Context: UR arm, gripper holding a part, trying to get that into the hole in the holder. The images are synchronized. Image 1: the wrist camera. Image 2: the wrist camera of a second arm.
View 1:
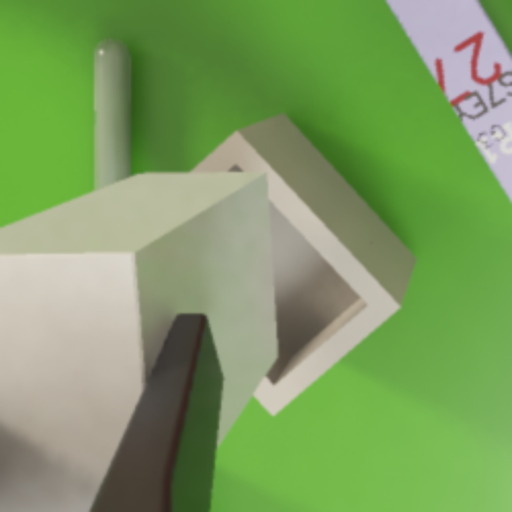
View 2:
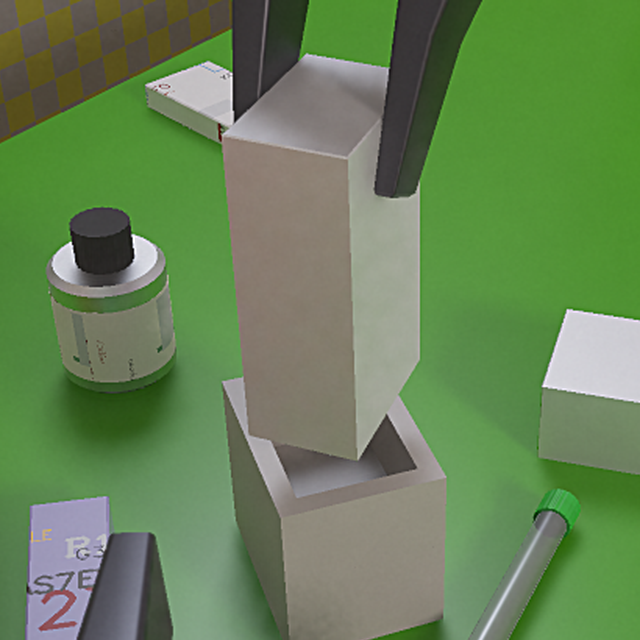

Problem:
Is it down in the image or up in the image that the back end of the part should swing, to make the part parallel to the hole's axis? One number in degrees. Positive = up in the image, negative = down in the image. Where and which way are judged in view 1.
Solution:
0
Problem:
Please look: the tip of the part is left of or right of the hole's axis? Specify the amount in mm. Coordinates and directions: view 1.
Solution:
left, 5.0 mm
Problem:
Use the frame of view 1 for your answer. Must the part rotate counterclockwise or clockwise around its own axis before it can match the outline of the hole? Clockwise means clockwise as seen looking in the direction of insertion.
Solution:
counterclockwise
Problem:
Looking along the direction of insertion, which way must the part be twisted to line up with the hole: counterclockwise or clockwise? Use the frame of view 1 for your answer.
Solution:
counterclockwise
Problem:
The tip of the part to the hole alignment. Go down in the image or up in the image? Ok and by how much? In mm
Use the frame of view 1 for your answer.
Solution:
down, 6.1 mm
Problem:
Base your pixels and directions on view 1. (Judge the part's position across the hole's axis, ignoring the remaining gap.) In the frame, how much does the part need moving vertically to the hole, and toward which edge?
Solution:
6.1 mm, toward the bottom edge
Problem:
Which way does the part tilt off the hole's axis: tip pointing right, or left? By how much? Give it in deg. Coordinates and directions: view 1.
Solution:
0°
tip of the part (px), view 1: (210, 266)
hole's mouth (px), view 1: (255, 277)
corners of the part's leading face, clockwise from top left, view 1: (140, 173), (267, 171), (278, 356), (155, 358)
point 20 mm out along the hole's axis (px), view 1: (230, 303)
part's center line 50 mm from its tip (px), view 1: (111, 347)
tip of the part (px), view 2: (337, 397)
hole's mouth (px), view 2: (329, 427)
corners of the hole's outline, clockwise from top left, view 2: (247, 389), (359, 365), (417, 468), (296, 498)
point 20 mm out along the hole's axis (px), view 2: (327, 357)
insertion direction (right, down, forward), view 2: [-0.04, 0.80, 0.60]
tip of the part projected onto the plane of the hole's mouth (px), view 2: (339, 448)
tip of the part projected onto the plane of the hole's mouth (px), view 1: (230, 250)
